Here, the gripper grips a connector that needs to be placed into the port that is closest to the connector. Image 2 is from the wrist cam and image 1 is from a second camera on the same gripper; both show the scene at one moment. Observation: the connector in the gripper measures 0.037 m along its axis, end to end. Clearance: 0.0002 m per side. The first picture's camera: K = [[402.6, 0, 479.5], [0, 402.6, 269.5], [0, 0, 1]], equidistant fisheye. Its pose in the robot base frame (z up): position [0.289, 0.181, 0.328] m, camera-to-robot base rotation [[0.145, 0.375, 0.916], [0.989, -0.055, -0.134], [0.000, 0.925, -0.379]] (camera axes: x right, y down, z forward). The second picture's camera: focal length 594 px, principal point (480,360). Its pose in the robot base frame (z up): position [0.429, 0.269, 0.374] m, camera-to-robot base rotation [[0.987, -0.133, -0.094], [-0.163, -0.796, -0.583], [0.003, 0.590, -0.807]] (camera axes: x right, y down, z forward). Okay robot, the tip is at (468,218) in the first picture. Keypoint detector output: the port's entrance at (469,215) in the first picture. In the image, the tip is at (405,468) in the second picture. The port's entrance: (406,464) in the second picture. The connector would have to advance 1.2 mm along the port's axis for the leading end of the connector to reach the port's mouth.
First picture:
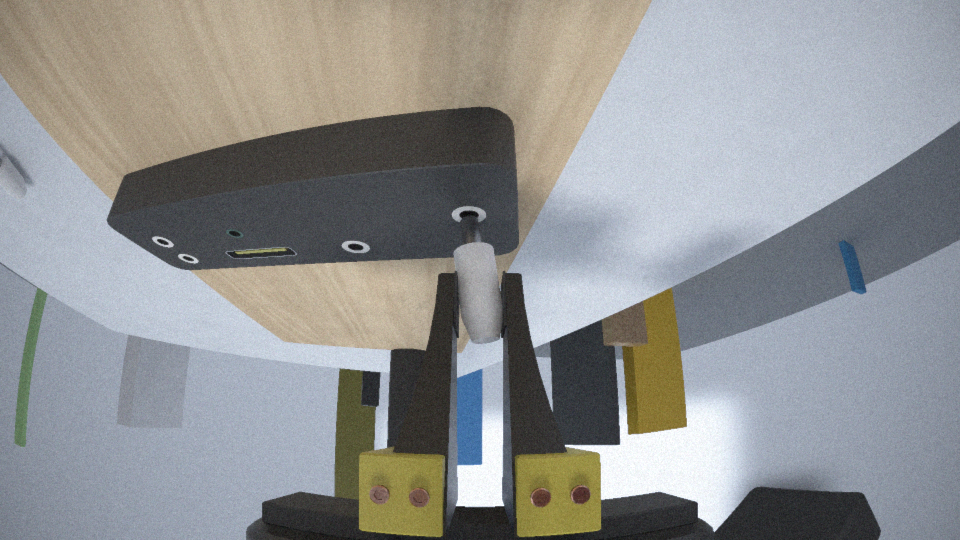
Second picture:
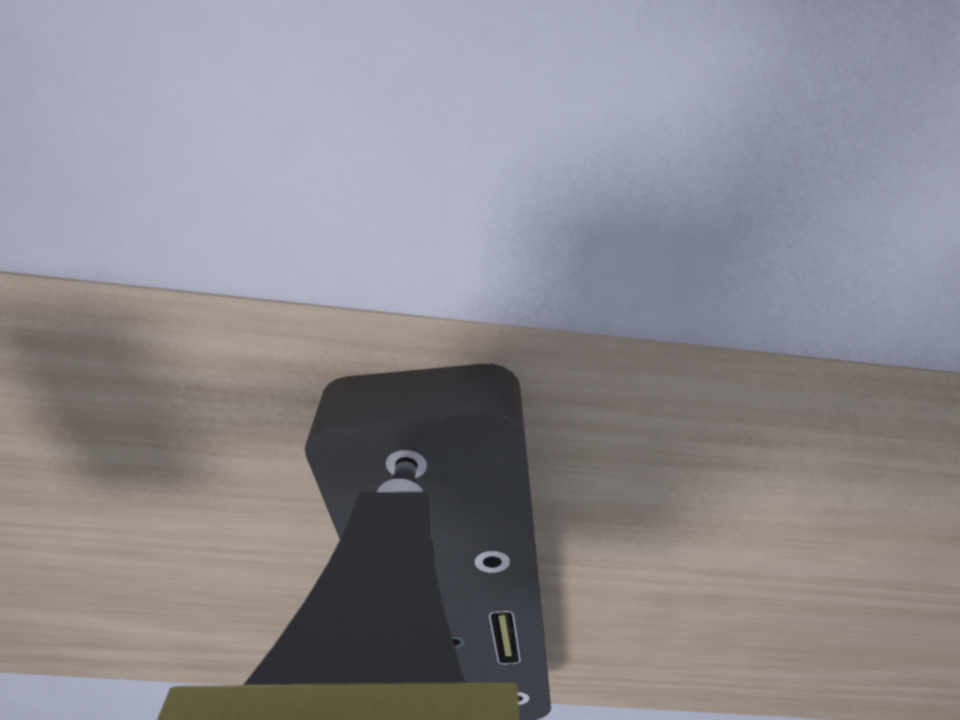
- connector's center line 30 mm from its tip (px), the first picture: (482,314)
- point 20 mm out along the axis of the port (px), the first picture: (468,277)
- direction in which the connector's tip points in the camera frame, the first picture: [-0.13, -0.92, 0.38]
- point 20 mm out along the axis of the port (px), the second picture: (397,528)
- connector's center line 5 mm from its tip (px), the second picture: (403,481)
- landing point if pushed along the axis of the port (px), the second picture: (406,464)
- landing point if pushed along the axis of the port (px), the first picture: (468,215)

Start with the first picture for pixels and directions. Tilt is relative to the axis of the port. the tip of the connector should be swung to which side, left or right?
right

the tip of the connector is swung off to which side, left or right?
left

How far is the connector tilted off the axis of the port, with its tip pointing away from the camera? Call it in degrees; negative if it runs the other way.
0

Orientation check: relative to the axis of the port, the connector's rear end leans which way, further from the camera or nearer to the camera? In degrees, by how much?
0°
